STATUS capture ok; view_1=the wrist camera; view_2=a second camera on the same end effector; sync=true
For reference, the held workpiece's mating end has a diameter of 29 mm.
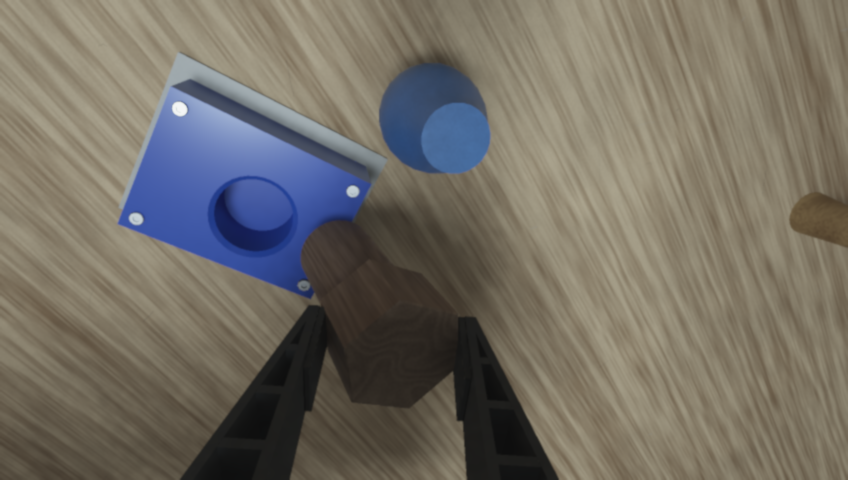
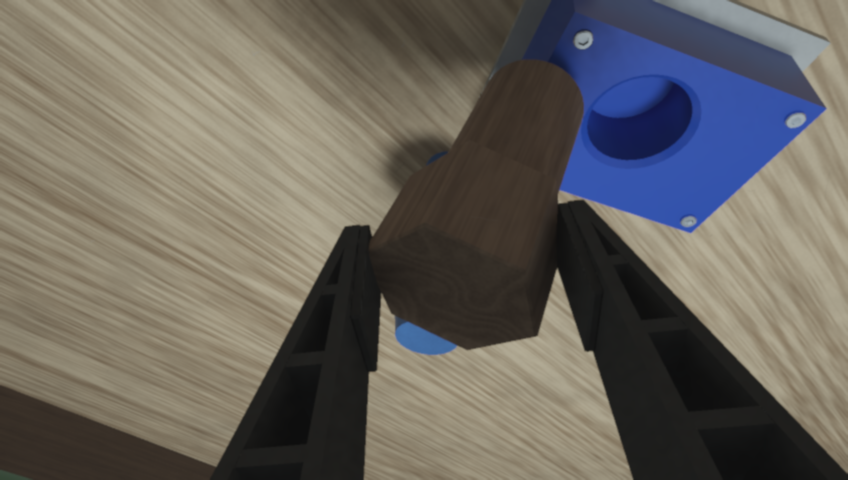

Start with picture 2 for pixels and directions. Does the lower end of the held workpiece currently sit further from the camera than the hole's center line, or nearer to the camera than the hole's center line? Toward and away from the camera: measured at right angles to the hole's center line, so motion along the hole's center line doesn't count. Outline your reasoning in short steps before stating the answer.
Picture 2: tip at (532, 107), hole at (639, 125)
Picture 1: tip at (336, 254), hole at (253, 218)
Let g be the gap along the axis, d the offset away from picture 2's camera, and s the offset to the right in picture 2
s ≈ -28.7 mm
In picture 2 it looks -13.9 mm out along the axis: 0.61 g + 0.79 d + 0.11 s = -13.9
In picture 1 it looks 2.8 mm out along the axis: 0.35 g - 0.79 d + 0.5 s = 2.8
Solving: g = 6.7 mm, d = -18.8 mm
Final answer: Nearer
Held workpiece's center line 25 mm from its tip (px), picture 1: (356, 283)
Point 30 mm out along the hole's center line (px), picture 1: (242, 247)
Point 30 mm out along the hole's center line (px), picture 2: (656, 192)
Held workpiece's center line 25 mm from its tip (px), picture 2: (509, 159)
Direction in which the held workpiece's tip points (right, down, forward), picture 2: [0.37, -0.70, 0.61]
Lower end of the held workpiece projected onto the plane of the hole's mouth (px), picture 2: (531, 94)
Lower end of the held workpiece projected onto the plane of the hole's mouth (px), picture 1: (336, 247)
